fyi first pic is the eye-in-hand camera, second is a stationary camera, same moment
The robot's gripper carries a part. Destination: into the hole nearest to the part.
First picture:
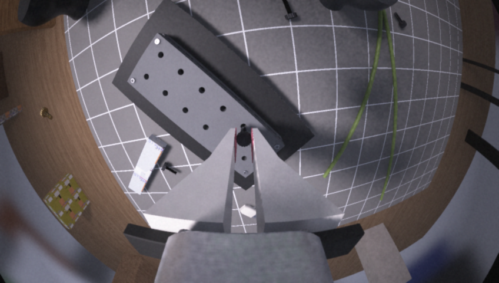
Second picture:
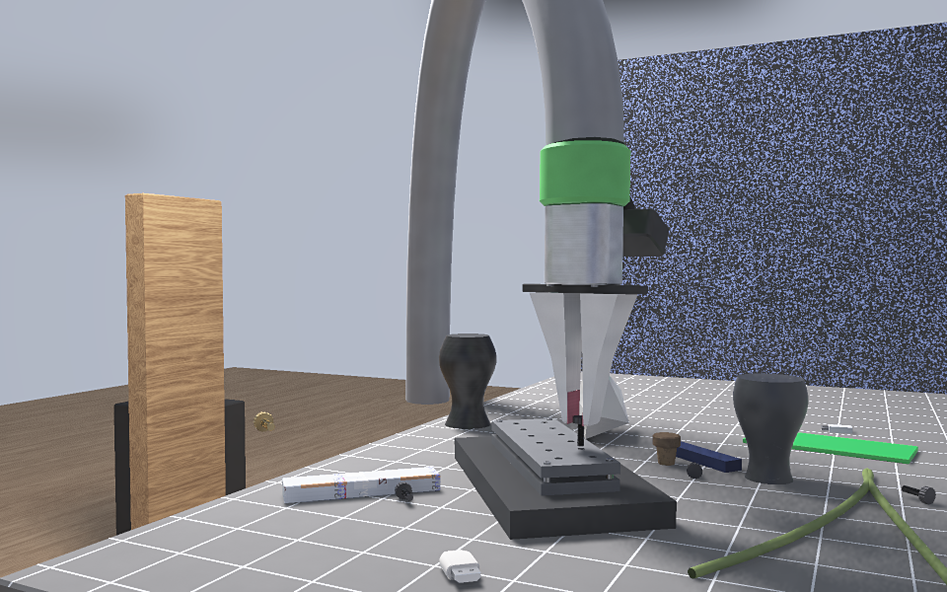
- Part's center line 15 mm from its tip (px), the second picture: (581, 424)
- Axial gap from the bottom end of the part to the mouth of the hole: 2.5 mm
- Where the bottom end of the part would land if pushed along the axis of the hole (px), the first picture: (243, 127)
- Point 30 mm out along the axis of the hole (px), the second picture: (581, 406)
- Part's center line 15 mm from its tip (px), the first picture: (243, 136)
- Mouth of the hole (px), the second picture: (581, 448)
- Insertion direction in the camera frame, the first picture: [0.00, -0.44, 0.90]
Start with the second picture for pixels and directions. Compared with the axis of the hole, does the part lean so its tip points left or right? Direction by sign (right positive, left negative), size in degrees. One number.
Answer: -1
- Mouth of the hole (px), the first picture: (243, 126)
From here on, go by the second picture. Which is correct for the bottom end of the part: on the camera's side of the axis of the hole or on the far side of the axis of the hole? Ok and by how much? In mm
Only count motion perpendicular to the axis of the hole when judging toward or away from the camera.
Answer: 1.3 mm to the camera's side
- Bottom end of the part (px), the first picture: (243, 129)
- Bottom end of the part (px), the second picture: (580, 445)
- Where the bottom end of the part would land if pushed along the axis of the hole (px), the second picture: (580, 449)
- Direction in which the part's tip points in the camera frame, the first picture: [-0.01, -0.43, 0.90]
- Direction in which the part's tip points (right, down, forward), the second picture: [-0.02, 1.00, 0.04]
